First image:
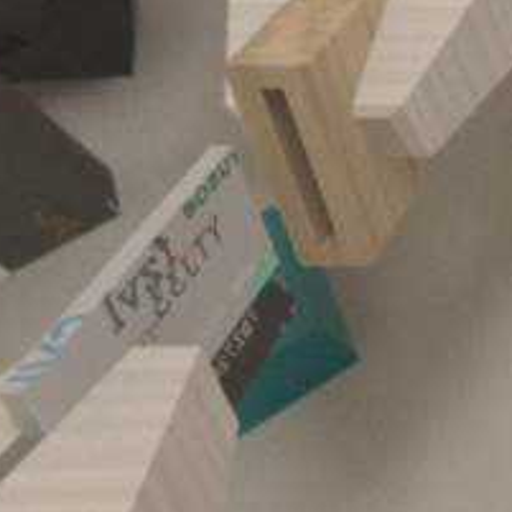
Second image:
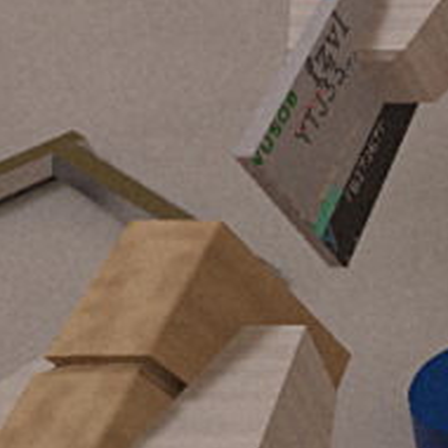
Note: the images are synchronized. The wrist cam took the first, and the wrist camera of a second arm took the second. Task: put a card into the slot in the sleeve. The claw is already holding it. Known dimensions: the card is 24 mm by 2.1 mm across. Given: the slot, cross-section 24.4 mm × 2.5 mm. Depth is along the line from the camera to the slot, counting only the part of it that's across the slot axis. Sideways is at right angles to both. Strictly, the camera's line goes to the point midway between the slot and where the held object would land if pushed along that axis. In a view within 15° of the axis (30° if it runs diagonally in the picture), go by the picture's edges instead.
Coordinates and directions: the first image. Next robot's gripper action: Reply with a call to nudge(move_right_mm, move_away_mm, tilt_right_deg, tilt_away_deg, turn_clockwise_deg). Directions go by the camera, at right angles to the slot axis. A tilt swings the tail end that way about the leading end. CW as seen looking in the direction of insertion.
nudge(0.1, -0.1, 0, 0, 0)
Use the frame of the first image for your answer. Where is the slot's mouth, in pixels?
(302, 171)
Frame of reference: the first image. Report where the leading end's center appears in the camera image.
(257, 230)
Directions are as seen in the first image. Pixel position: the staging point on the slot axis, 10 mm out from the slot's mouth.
(259, 229)
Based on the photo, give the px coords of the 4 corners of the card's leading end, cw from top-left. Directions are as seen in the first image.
(211, 145), (232, 145), (299, 307), (280, 307)
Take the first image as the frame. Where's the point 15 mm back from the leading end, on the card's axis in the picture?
(180, 334)
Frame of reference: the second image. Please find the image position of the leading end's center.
(293, 216)
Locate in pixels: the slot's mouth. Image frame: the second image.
(252, 296)
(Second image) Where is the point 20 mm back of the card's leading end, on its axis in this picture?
(359, 83)
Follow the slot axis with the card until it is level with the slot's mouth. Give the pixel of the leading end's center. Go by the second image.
(253, 296)
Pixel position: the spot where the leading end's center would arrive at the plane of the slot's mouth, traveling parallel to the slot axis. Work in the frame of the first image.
(301, 172)
